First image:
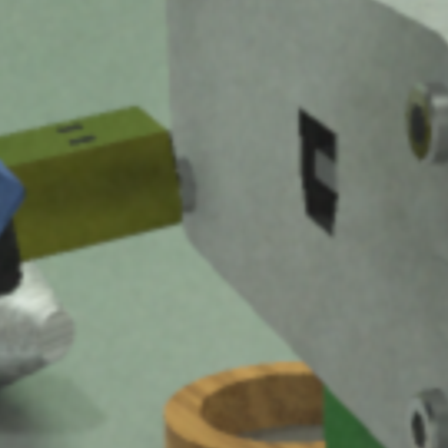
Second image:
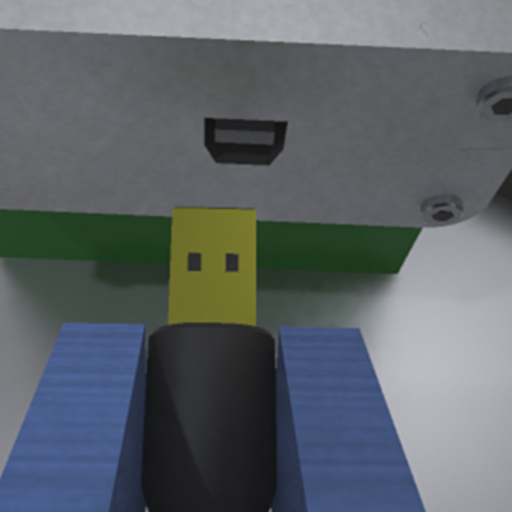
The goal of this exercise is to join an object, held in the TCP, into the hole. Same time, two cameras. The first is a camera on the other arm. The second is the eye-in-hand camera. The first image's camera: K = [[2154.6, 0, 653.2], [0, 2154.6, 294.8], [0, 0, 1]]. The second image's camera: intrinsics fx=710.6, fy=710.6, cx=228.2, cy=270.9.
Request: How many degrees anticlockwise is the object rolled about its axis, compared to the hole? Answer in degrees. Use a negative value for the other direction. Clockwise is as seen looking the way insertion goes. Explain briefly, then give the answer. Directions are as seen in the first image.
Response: Across its tip, its midline runs from (155, 116) to (173, 213)
Matched to the hole, that would run from (155, 116) to (173, 213)
So it's rolled about 0°
=> 0
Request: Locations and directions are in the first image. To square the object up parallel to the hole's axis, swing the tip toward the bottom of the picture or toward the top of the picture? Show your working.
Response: Tip at (164, 165)
10 mm back along its center line: (25, 197)
If it were straight, that would be at (21, 177)
The difference has a component of 20.5 px toward the bottom of the picture
At about 14.39 px/mm, that's 20.5 / 14.39 = 1.4 mm
Its tail end leans asin(1.4 / 10) = 8° that way, so its tip points toward the top of the picture
=> down
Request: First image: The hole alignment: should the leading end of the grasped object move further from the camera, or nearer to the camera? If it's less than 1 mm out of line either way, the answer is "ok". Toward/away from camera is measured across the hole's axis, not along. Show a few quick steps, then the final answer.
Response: The first image: tip at (164, 165), hole at (318, 173)
The second image: tip at (214, 221), hole at (244, 143)
Let g be the gap along the axis, d the offset away from the first image's camera, and s the offset downward in the first image
s ≈ -1.6 mm
In the first image it looks 10.8 mm out along the axis: 0.96 g + 0.3 d = 10.8
In the second image it looks -2.8 mm across the axis (right is positive): -0.97 d + 0.24 s = -2.8
Solving: g = 10.5 mm, d = 2.5 mm
=> nearer
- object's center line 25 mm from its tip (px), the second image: (209, 478)
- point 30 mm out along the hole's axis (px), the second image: (236, 414)
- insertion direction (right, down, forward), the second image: [0.03, -0.89, 0.45]
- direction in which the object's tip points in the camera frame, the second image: [0.01, -0.95, 0.32]
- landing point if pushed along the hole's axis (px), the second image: (218, 137)
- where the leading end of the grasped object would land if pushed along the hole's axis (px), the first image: (305, 152)
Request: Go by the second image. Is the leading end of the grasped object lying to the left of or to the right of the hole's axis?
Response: left
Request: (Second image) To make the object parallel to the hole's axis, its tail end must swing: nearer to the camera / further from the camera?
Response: nearer
